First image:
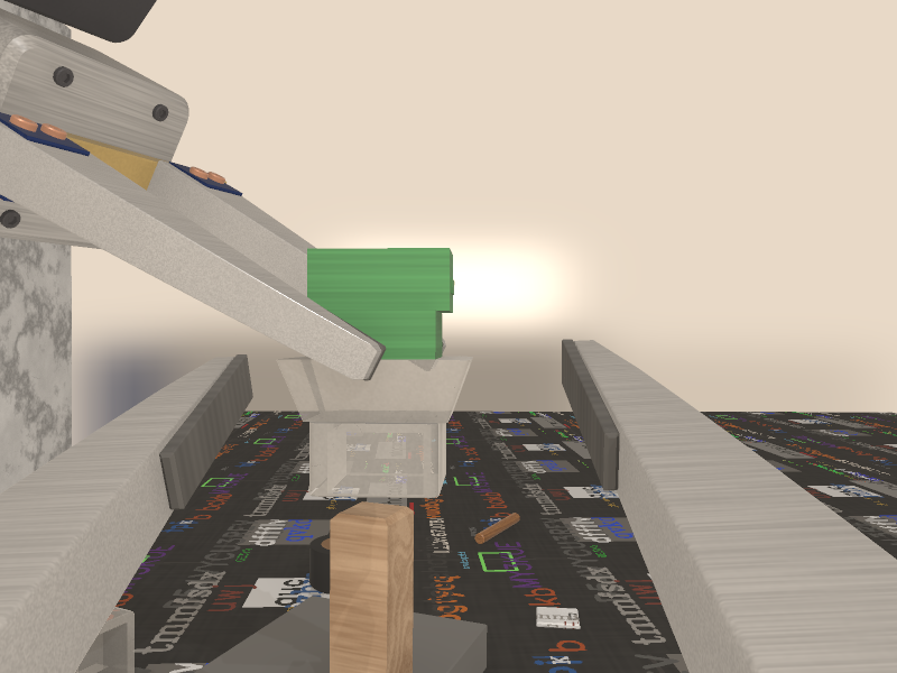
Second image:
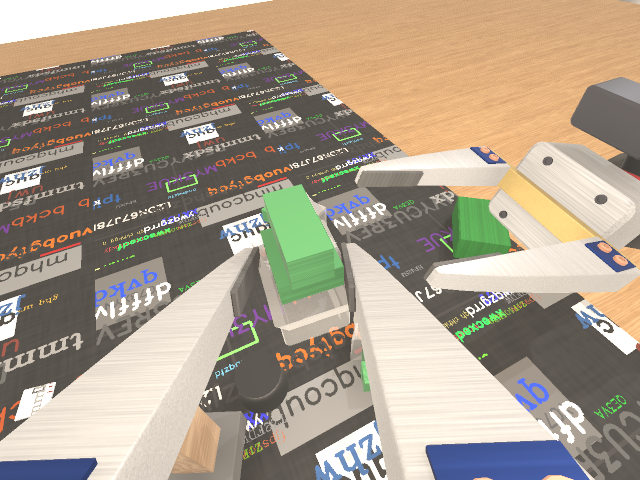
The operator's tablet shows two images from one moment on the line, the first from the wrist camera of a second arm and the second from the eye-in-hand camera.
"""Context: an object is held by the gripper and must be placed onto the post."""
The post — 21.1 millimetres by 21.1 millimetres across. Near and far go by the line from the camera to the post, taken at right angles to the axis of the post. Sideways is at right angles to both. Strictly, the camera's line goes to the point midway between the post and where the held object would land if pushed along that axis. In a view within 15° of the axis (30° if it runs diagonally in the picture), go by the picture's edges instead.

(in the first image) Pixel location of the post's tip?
(373, 509)

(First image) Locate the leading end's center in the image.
(382, 484)

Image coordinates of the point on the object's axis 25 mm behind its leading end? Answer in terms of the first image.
(382, 378)

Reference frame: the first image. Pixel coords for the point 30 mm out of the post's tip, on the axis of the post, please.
(373, 422)

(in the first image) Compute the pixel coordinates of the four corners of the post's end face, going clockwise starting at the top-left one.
(338, 513), (362, 501), (406, 506), (384, 518)

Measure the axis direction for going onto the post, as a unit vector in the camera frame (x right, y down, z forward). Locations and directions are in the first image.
[-0.01, 1.00, 0.02]

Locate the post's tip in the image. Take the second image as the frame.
(155, 420)

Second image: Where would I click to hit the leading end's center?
(309, 307)

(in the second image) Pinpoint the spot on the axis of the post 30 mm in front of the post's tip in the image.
(122, 396)

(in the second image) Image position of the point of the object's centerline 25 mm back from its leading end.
(303, 274)

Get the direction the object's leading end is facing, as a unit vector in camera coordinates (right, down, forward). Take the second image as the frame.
[0.06, 0.67, 0.74]

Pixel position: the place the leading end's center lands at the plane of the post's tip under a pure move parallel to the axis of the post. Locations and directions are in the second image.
(312, 334)

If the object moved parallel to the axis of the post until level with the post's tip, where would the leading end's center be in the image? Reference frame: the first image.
(381, 593)

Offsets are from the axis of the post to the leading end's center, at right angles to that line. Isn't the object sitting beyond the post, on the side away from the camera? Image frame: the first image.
No

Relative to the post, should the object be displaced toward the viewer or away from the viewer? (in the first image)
Away from the viewer

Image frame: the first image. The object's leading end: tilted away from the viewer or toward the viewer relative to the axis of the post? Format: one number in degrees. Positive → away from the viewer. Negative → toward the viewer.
-1

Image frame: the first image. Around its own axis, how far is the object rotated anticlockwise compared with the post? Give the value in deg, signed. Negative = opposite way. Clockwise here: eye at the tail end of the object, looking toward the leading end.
18

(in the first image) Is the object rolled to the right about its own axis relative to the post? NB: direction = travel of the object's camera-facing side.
yes

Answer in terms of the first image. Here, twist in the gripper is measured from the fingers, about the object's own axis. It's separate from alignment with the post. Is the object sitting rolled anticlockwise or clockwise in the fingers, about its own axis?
anticlockwise
